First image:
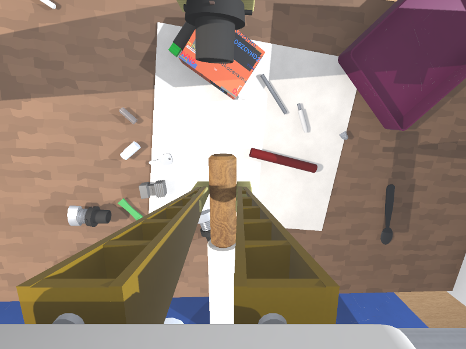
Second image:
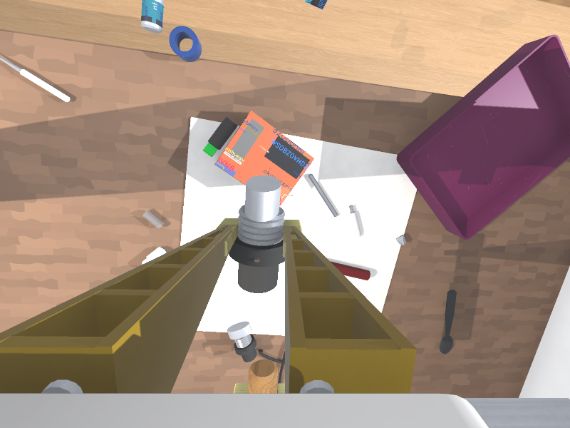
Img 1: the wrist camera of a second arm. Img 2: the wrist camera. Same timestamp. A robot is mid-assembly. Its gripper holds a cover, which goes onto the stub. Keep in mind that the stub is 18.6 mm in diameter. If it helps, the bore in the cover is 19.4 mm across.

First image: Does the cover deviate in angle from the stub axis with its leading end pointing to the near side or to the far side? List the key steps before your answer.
If it were straight, the cover would be seen about 104° from end-on
It's seen about 97° from end-on
Its back end leans 104 - 97 = 7° to the near side, so its leading end points to the far side
So: Far side
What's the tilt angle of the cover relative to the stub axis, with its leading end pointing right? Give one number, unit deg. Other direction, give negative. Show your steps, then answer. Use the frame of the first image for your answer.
Leading end at (214, 61)
30 mm back along its center line: (215, 3)
If it were straight, that would be at (213, 6)
The difference has a component of 2.4 px right
At about 1.72 px/mm, that's 2.4 / 1.72 = 1.4 mm
Its back end leans asin(1.4 / 30) = 3° that way, so its leading end points left
So: -3
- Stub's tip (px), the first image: (222, 155)
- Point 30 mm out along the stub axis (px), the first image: (221, 108)
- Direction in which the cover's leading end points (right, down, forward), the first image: [-0.06, 0.95, 0.32]
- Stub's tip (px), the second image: (263, 367)
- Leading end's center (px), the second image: (257, 281)
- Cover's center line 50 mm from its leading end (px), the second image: (262, 201)
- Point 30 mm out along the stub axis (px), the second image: (263, 325)
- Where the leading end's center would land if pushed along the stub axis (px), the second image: (257, 366)
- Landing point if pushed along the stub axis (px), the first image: (216, 154)
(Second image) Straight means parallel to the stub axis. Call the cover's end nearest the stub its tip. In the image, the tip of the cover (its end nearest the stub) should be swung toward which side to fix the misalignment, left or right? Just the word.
right
